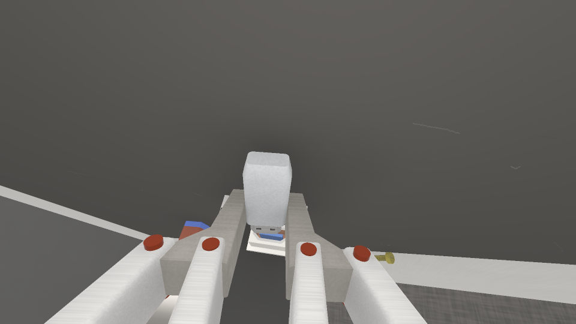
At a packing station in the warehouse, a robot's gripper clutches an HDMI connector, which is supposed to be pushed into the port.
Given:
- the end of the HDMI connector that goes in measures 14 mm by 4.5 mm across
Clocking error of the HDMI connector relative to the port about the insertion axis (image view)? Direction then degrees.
CCW 7 deg

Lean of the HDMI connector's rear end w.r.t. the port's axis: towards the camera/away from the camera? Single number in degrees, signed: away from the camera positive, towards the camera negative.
11

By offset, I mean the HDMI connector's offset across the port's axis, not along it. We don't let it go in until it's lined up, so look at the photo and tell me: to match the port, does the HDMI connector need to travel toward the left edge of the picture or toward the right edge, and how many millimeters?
Toward the right edge, 2 mm

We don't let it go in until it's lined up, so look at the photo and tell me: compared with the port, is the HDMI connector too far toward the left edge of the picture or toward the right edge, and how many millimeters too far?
Toward the left edge, 2 mm

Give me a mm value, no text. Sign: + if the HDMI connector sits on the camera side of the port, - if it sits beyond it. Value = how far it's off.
-2

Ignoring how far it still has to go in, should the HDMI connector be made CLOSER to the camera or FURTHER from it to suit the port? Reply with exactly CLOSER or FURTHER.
CLOSER

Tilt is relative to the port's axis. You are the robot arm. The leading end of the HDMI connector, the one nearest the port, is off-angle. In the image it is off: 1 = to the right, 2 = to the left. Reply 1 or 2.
2
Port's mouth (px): (270, 233)
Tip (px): (265, 229)
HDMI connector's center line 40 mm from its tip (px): (267, 170)
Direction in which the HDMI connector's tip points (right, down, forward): [-0.09, 0.72, 0.69]

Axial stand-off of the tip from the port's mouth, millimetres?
Can't tell exactly when looking along the axis: roughly 0 to 11 mm. A look from the side would help.
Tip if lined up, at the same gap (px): (270, 232)
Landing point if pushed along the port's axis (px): (266, 230)
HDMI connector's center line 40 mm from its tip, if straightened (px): (254, 194)
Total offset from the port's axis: 3 mm
